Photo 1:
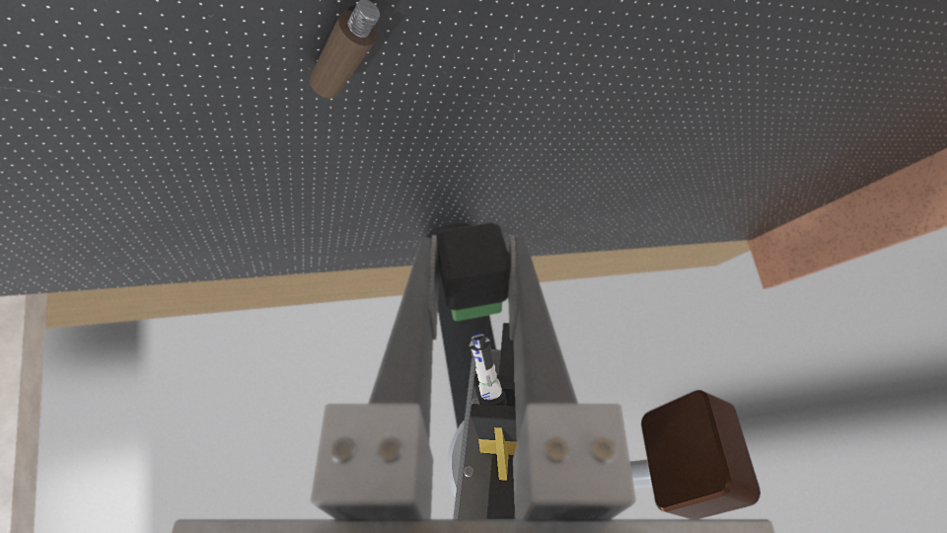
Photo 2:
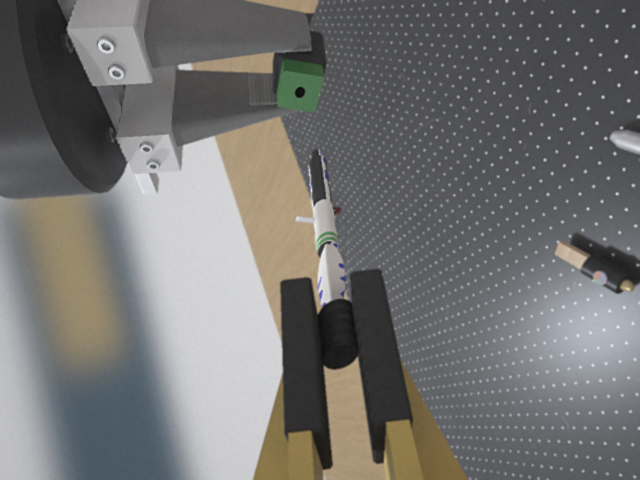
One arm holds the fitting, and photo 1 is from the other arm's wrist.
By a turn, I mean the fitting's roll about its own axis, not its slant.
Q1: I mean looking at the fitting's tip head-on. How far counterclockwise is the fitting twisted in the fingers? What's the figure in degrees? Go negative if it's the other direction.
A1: 19.1
